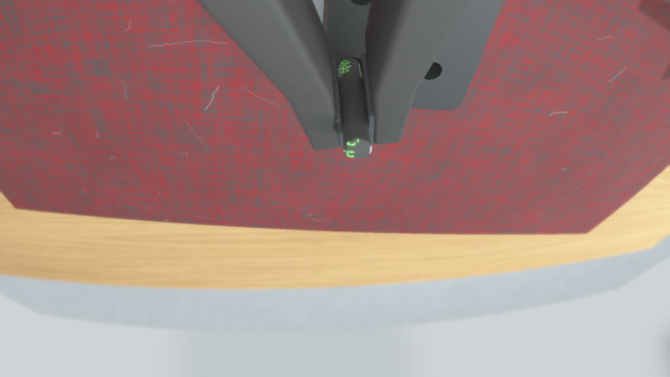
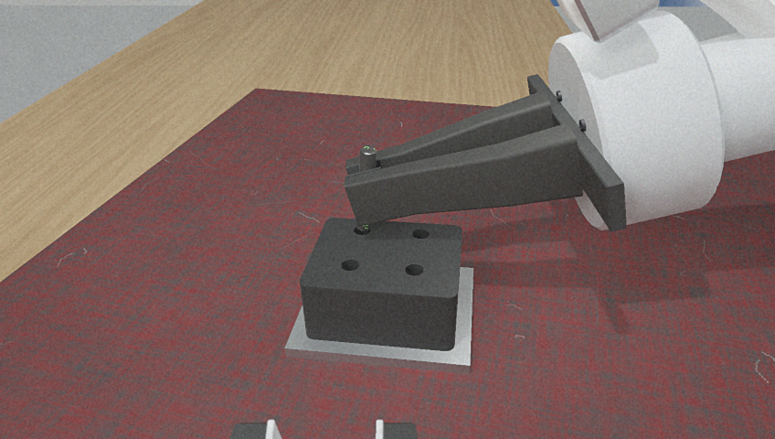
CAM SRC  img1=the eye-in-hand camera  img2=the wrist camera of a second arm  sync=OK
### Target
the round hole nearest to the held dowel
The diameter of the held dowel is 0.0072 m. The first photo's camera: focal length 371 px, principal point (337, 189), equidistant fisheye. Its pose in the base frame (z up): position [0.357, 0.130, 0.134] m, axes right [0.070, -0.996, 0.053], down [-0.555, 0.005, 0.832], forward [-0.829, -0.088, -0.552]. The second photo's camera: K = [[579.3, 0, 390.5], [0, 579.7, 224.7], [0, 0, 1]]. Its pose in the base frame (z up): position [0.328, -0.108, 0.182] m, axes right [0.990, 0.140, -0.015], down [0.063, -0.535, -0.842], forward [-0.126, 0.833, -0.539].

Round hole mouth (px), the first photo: (352, 66)
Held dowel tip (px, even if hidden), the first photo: (349, 66)
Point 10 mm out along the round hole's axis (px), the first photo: (355, 85)
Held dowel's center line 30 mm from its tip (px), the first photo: (355, 124)
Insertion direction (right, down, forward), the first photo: [-0.05, -0.83, 0.55]
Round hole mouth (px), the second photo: (362, 230)
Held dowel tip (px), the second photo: (363, 227)
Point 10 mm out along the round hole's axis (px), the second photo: (361, 211)
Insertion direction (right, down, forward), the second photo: [0.01, 0.84, 0.54]
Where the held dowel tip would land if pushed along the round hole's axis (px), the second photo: (363, 228)
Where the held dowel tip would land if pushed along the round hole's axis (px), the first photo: (348, 65)
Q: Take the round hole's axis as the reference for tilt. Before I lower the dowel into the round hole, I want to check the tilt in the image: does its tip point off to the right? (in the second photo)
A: No
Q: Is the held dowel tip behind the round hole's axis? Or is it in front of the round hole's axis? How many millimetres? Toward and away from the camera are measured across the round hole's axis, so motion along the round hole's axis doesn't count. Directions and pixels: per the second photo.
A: Behind, 1.2 mm
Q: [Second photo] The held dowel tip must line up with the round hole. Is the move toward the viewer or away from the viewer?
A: Toward
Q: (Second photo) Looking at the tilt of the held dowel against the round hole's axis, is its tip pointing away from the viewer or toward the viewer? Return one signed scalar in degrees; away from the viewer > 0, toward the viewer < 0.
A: 0
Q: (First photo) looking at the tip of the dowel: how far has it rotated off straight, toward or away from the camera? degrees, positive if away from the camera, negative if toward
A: +5°
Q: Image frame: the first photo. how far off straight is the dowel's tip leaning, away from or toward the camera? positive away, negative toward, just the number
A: +5°
